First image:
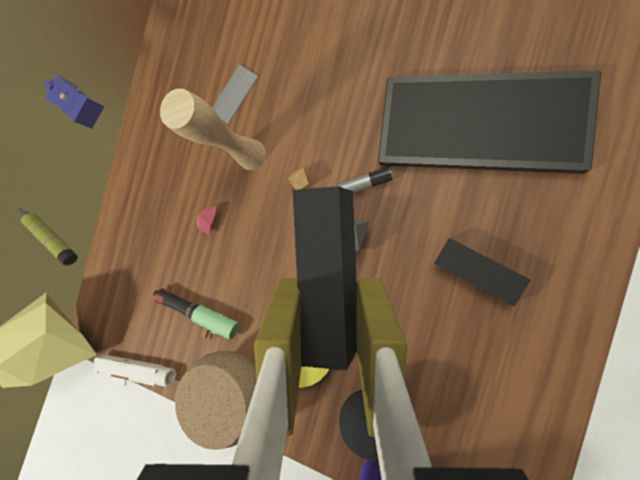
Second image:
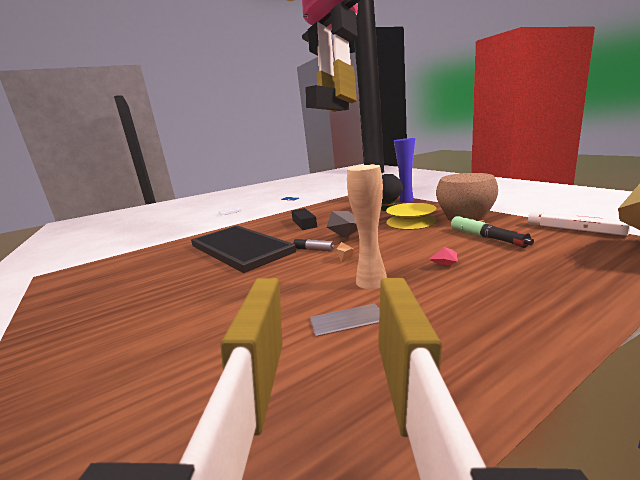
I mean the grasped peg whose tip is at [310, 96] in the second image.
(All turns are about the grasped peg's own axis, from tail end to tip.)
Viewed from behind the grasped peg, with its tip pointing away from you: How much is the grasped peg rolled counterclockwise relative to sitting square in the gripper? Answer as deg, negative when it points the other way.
16
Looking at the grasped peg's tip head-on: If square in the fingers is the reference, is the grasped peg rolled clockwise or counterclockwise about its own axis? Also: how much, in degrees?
clockwise, 16°
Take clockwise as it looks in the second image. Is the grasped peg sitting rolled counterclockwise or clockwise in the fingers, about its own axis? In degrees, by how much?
clockwise, 16°
